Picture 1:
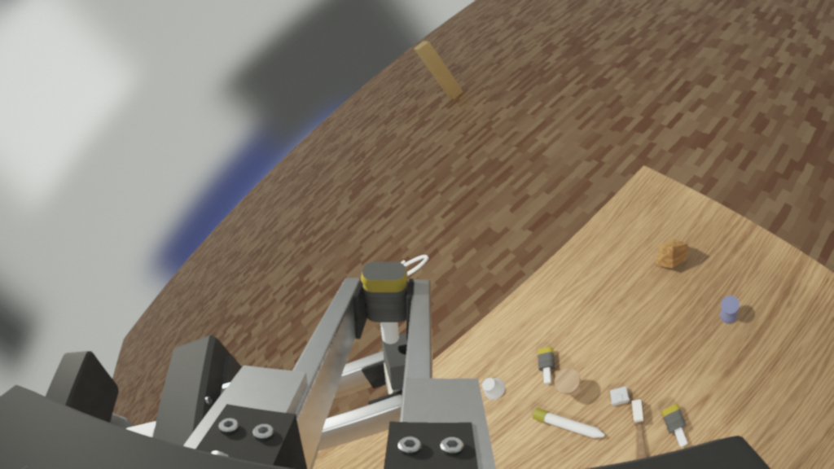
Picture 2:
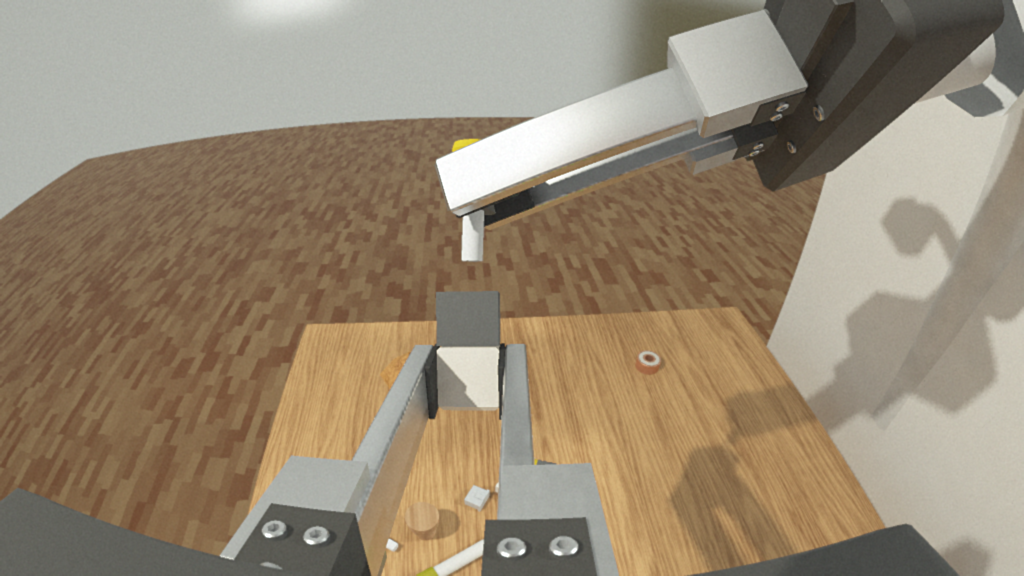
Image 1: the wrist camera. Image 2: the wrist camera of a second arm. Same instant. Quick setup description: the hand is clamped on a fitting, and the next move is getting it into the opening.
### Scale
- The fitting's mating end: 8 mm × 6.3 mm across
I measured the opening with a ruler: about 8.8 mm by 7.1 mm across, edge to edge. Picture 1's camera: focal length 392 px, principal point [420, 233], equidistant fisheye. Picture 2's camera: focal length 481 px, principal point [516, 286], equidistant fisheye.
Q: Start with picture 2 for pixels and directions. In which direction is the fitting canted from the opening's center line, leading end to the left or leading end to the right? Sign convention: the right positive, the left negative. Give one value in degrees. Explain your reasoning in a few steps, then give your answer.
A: Leading end at [471, 261]
10 mm back along its center line: [472, 233]
If it were straight, that would be at [471, 233]
The difference has a component of 1.0 px to the right
At about 2.79 px/mm, that's 1.0 / 2.79 = 0.4 mm
Its back end leans asin(0.4 / 10) = 2° that way, so its leading end points to the left
Answer: -2
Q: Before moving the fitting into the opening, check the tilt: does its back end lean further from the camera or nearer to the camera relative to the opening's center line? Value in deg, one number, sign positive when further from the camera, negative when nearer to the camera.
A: -2
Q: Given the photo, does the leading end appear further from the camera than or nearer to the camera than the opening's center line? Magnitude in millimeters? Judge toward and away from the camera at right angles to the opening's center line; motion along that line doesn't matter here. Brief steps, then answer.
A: Picture 2: leading end at [471, 261], opening at [469, 292]
Picture 1: leading end at [390, 338], opening at [406, 348]
Let g be the gap along the axis, d the offset away from picture 2's camera, and s the offset to the right in picture 2
s ≈ 0.7 mm
In picture 2 it looks 11.3 mm out along the axis: 1.0 g - 0.04 d = 11.3
In picture 1 it looks -7.6 mm across the axis (right is positive): 0.95 d + 0.3 s = -7.6
Solving: g = 11.0 mm, d = -8.2 mm
Answer: nearer, 8.2 mm
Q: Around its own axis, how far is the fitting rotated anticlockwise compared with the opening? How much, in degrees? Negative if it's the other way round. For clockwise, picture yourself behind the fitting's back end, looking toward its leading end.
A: -16
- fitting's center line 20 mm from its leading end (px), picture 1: [387, 308]
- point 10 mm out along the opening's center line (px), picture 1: [406, 334]
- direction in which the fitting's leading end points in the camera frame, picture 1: [0.02, 0.84, 0.54]
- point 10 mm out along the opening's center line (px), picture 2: [469, 265]
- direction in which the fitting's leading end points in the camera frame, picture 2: [-0.02, 1.00, -0.02]
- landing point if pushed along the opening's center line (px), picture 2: [471, 291]
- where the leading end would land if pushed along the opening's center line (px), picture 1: [391, 353]
